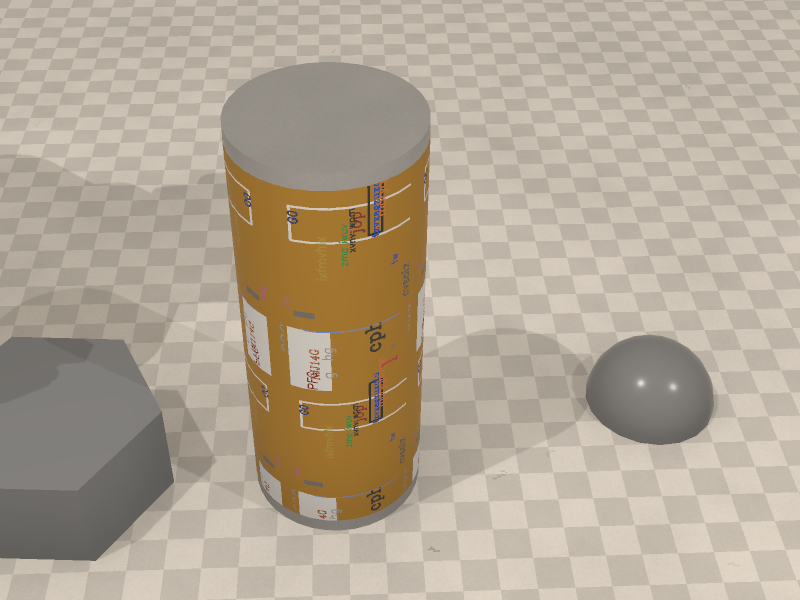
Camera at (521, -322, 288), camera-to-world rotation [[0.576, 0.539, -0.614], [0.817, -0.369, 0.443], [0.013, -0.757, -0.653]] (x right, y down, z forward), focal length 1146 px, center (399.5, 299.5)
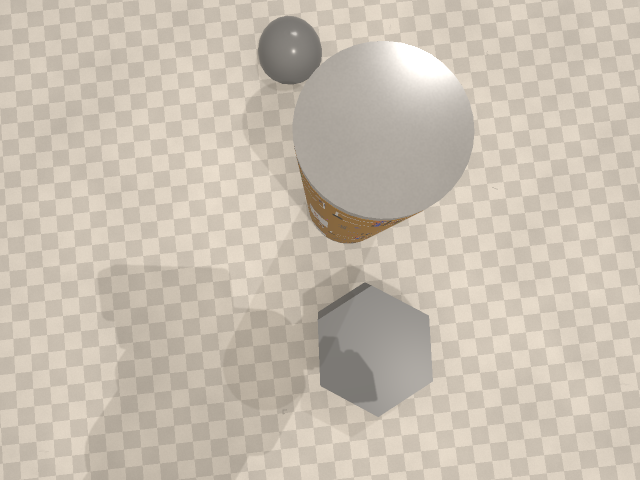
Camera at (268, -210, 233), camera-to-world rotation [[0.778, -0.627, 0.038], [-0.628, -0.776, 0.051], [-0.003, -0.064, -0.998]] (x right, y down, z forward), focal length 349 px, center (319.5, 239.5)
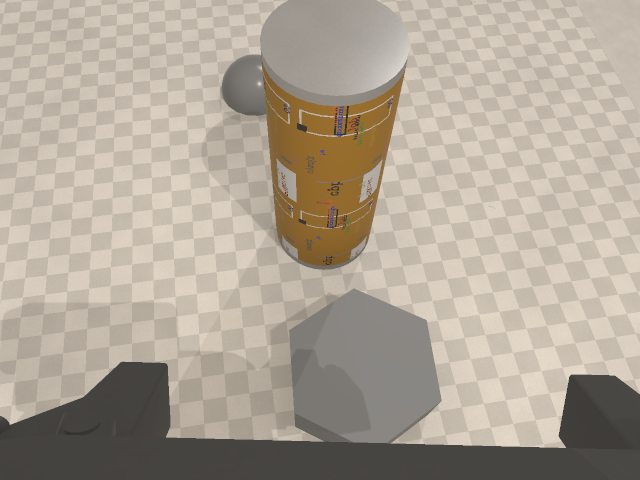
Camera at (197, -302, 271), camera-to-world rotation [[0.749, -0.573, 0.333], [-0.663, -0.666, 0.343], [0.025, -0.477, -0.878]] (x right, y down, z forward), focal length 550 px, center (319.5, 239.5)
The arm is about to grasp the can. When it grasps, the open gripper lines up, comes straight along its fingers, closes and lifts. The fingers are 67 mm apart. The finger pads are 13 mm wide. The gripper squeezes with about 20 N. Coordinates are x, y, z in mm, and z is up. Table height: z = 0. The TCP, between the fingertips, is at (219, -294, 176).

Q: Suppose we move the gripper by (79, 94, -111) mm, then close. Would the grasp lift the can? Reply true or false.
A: true

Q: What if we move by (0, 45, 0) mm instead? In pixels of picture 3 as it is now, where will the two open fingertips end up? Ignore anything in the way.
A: (39, 221) and (379, 232)

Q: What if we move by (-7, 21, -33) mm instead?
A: (122, 382) and (412, 390)

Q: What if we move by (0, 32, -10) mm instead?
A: (89, 286) and (416, 295)

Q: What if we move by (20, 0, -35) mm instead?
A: (272, 372) and (554, 380)

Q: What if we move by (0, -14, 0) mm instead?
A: (220, 465) and (636, 475)
